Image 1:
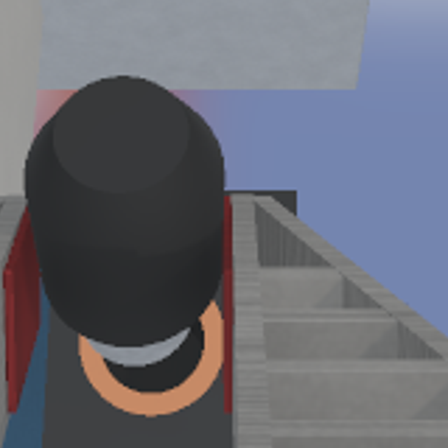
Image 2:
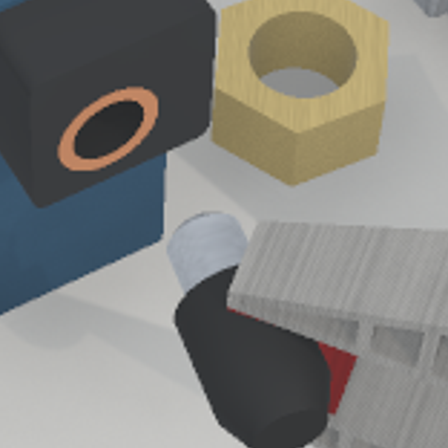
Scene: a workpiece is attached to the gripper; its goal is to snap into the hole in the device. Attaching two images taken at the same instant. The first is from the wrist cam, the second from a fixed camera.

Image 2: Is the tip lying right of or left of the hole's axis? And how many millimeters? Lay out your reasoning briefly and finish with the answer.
Tip at (199, 229), hole at (108, 130)
Gap along the axis ≈ 23.3 mm
Pushed straight in, it lands at (126, 124)
Its miss has a component of 18.0 px right
Scale that way ≈ 6.25 px/mm
Offset = 18.0 / 6.25 = 2.9 mm
Answer: 2.9 mm right

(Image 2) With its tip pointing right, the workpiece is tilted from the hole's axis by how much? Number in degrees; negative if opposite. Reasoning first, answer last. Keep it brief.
Tip at (199, 229)
30 mm back along its center line: (268, 384)
If it were straight, that would be at (298, 373)
The difference has a component of 30.9 px left
At about 6.61 px/mm, that's 30.9 / 6.61 = 4.7 mm
Its back end leans asin(4.7 / 30) = 9° that way, so its tip points right
Answer: 9

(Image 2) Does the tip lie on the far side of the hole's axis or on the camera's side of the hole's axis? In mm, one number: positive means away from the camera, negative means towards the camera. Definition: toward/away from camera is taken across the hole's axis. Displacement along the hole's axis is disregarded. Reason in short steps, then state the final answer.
Image 2: tip at (199, 229), hole at (108, 130)
Image 1: tip at (136, 318), hole at (152, 340)
Let g be the gap along the axis, d the offset away from image 2's camera, and s the offset to the right in image 2
s ≈ 2.9 mm
In image 2 it looks 20.8 mm out along the axis: 0.85 g + 0.52 d = 20.8
In image 1 it looks -1.3 mm across the axis (right is positive): -0.98 d + 0.18 s = -1.3
Solving: g = 23.3 mm, d = 1.9 mm
Answer: 1.9

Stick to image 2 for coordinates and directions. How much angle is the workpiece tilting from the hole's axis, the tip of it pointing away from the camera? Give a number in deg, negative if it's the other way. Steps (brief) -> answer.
If it were straight, the workpiece would be seen about 61° from end-on
It's seen about 58° from end-on
Its back end leans 61 - 58 = 3° towards the camera, so its tip points away from the camera
Answer: 3
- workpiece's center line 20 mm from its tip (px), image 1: (129, 233)
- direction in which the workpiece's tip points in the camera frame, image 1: [-0.01, 0.63, 0.78]
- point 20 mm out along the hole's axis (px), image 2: (170, 220)
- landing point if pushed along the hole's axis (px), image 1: (146, 367)

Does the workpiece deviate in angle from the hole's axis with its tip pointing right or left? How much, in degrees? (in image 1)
0 deg

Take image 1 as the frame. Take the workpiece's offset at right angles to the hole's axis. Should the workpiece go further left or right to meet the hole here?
right

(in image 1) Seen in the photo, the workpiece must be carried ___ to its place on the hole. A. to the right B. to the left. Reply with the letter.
A
